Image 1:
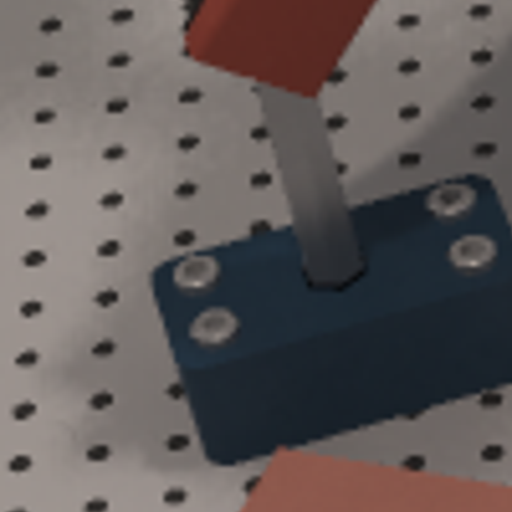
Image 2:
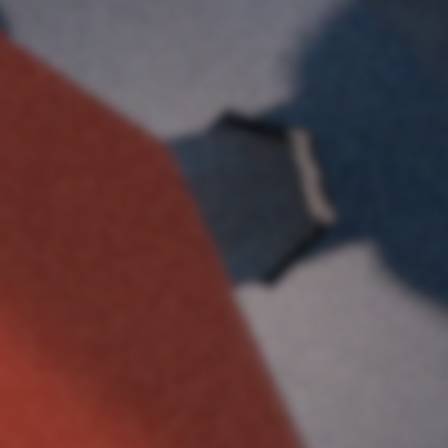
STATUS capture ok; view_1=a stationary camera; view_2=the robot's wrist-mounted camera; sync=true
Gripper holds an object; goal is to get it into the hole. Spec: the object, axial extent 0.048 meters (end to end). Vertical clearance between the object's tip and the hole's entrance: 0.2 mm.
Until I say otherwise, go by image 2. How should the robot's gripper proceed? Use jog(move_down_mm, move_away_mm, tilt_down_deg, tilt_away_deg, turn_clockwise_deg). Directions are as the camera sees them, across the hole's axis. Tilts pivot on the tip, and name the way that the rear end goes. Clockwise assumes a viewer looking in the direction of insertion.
jog(-0.1, -0.2, 0, 0, 0)
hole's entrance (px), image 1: [334, 268]
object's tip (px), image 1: [334, 268]
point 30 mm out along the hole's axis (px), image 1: [279, 65]
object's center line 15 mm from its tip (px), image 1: [307, 169]
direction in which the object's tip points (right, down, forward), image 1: [0.09, 0.66, 0.74]
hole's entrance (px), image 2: [248, 198]
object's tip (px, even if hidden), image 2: [244, 202]
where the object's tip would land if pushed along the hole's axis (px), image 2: [245, 202]
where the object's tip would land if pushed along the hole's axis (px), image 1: [335, 269]
